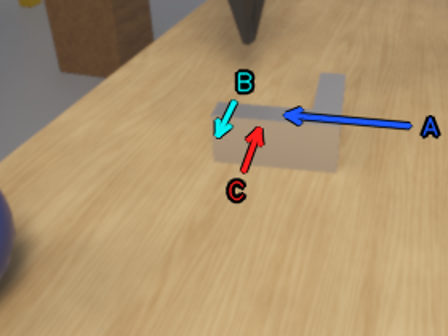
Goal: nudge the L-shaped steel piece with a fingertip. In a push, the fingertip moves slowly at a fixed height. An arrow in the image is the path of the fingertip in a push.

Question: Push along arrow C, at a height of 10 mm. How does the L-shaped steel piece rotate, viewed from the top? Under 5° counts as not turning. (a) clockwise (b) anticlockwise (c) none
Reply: a
